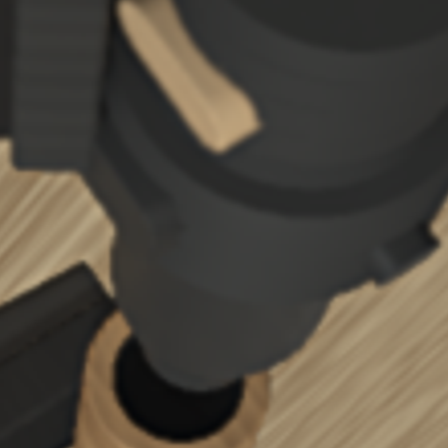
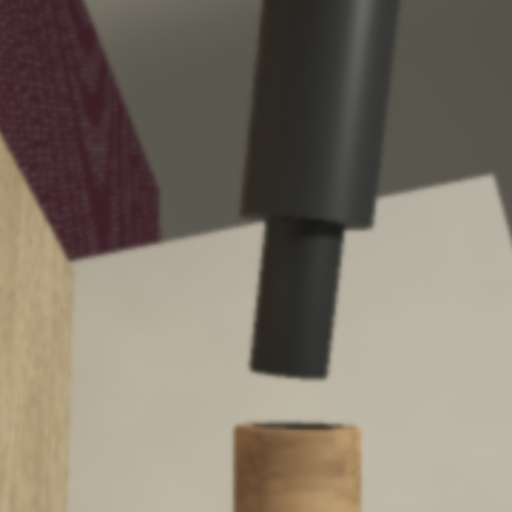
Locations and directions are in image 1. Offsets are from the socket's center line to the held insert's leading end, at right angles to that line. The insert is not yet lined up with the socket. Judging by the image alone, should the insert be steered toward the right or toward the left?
Toward the left
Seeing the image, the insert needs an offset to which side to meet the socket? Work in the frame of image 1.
The left
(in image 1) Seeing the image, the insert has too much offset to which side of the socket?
The right
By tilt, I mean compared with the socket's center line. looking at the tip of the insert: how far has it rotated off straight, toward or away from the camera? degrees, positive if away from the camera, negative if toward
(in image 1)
+6°
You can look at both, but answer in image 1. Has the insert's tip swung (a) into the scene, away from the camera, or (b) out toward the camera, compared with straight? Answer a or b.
a
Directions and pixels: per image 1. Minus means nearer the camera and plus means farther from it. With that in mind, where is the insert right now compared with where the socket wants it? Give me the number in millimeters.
+2 mm
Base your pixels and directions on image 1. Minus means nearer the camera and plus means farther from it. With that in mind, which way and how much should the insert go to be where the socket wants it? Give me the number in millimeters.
-2 mm
